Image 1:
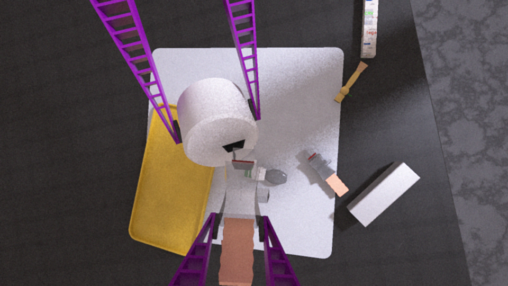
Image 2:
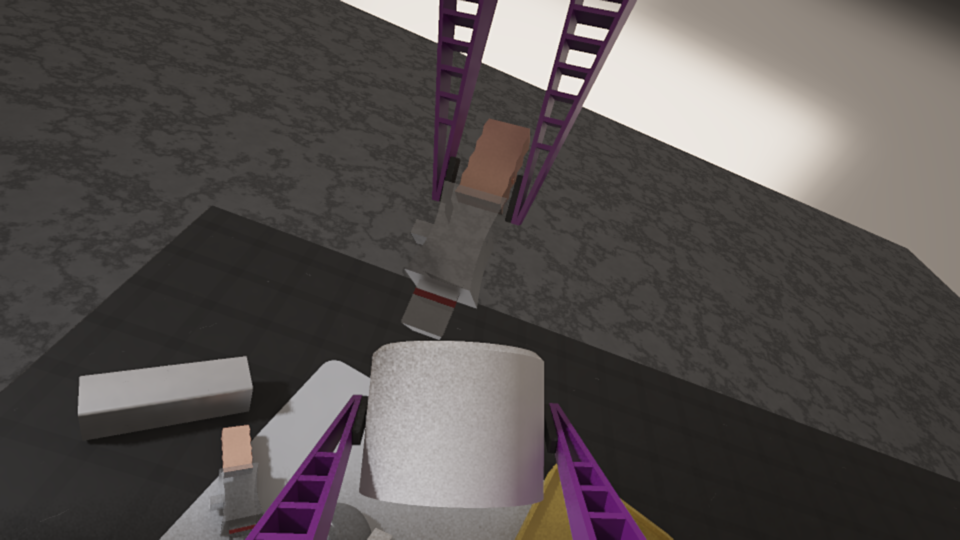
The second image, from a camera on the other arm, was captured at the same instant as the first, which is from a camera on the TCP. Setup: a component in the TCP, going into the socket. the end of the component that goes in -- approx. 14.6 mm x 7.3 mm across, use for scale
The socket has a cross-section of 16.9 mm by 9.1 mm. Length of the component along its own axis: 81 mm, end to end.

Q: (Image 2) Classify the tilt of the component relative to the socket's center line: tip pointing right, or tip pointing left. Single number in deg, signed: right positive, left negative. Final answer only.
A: -19

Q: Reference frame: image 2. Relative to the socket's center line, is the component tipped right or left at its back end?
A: right

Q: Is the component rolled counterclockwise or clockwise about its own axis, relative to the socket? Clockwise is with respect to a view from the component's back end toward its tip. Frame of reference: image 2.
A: clockwise

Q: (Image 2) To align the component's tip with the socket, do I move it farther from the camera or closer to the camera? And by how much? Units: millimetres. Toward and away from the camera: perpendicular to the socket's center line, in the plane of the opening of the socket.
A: farther, 0.4 mm

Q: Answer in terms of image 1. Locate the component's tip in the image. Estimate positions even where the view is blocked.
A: (243, 151)

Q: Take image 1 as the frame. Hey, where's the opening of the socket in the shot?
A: (234, 146)

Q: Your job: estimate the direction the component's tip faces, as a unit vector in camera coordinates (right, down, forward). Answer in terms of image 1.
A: [0.03, -0.78, 0.63]

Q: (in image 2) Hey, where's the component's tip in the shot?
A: (423, 332)

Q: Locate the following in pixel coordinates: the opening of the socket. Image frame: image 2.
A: (436, 354)

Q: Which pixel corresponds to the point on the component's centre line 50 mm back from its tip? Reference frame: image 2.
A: (479, 201)

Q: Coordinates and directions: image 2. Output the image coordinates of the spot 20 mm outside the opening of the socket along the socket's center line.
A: (440, 294)

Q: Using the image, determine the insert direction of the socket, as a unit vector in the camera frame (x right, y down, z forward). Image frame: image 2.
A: [-0.04, 0.96, -0.29]

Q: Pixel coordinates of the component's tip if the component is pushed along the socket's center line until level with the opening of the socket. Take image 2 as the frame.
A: (422, 353)

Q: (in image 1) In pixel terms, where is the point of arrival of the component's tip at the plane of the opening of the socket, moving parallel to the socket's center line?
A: (240, 144)
